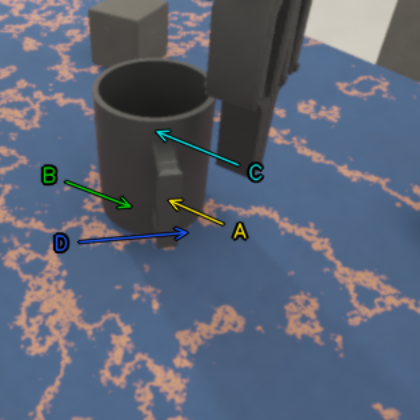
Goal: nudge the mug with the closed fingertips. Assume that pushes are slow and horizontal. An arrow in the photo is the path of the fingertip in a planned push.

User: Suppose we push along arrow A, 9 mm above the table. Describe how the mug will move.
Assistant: It slides along with almost no turn.
